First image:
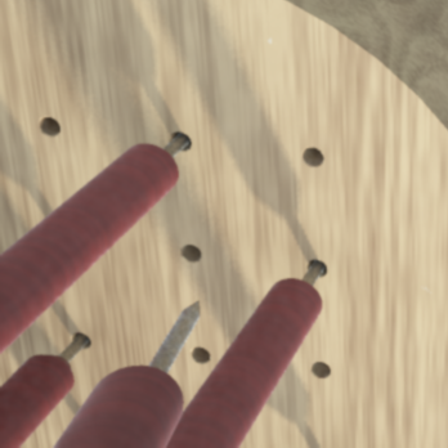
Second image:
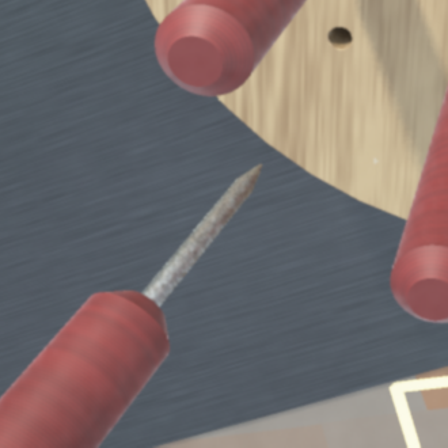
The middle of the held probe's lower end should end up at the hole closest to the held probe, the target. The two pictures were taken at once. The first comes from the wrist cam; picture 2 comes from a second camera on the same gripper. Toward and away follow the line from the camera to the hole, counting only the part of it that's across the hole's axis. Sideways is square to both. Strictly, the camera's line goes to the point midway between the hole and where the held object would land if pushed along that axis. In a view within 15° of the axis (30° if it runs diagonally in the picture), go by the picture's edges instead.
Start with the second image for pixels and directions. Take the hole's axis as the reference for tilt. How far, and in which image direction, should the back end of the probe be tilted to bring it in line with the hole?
7° to the right

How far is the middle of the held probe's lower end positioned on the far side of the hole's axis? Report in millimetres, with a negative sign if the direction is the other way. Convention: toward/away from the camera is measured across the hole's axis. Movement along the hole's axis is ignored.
-0.2

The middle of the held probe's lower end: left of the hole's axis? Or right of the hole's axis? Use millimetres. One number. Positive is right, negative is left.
-0.3

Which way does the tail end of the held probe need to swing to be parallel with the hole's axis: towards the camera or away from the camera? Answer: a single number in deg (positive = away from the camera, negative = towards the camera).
-19
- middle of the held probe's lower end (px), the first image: (198, 301)
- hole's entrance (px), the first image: (312, 157)
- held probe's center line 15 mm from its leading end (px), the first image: (156, 371)
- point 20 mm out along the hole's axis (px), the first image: (249, 235)
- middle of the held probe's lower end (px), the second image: (261, 164)
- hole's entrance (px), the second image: (340, 38)
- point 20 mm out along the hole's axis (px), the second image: (298, 108)
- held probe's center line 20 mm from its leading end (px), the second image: (136, 317)
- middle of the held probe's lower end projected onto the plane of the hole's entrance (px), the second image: (338, 36)
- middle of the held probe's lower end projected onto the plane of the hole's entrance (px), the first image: (314, 158)
